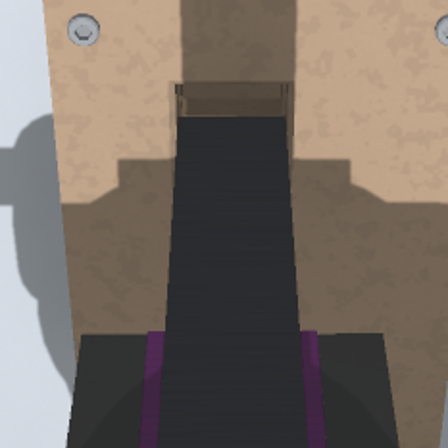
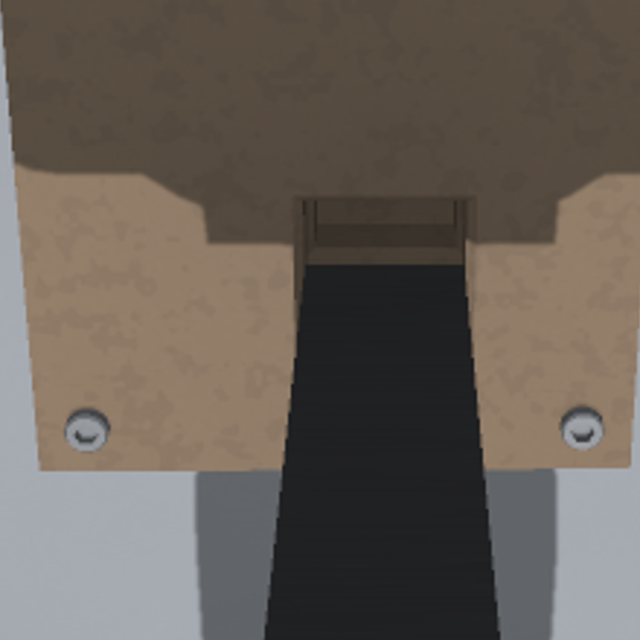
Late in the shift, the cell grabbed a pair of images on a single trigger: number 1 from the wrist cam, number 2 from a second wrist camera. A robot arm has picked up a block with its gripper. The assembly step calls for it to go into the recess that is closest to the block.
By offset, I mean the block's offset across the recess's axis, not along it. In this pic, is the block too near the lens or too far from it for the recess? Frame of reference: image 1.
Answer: Too near
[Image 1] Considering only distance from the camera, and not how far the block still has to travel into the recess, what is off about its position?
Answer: It is too close to the camera
